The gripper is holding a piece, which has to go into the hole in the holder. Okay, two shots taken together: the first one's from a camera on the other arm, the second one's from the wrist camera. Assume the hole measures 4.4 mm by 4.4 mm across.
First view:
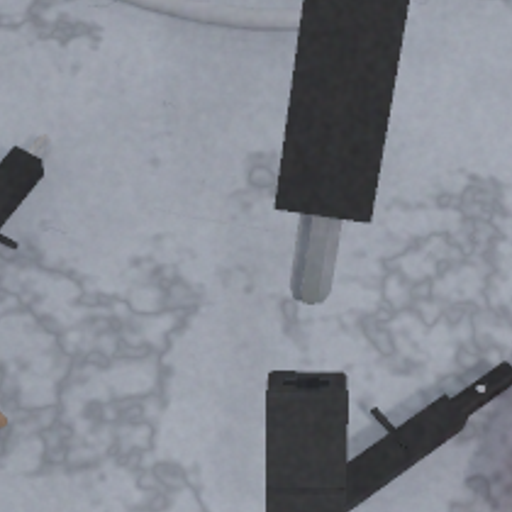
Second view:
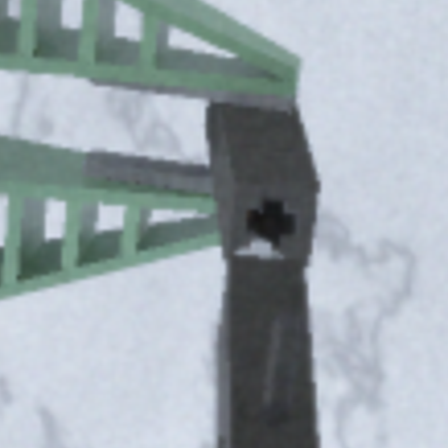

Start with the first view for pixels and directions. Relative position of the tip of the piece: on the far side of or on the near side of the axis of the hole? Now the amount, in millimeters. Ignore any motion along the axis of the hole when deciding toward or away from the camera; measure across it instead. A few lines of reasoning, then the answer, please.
The first view: tip at (308, 300), hole at (307, 381)
The second view: tip at (258, 254), hole at (271, 223)
Let g be the gap along the axis, d the offset away from the first view's camera, and s the offset to the right in the first view
s ≈ -0.1 mm
In the first view it looks 7.5 mm out along the axis: 0.96 g + 0.3 d = 7.5
In the second view it looks -1.6 mm across the axis (right is positive): 0.95 d - 0.31 s = -1.6
Solving: g = 8.3 mm, d = -1.7 mm
So: near side, 1.7 mm
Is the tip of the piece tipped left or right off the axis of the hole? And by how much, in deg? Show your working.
Tip at (308, 300)
20 mm back along its center line: (343, 75)
If it were straight, that would be at (311, 72)
The difference has a component of 31.3 px right
At about 11.58 px/mm, that's 31.3 / 11.58 = 2.7 mm
Its tail end leans asin(2.7 / 20) = 8° that way, so its tip points left
So: left, 8°
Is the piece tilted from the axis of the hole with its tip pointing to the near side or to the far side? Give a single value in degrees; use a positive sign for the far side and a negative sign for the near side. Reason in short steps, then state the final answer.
If it were straight, the piece would be seen about 76° from end-on
It's seen about 75° from end-on
Its tail end leans 76 - 75 = 1° to the near side, so its tip points to the far side
So: 1
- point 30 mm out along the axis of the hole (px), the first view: (312, 52)
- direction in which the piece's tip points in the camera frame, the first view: [-0.14, 0.90, 0.42]
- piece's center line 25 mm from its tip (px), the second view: (264, 410)
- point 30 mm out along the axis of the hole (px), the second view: (299, 356)
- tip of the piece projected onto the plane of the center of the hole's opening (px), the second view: (252, 221)
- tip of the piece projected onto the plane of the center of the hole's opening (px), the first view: (306, 387)
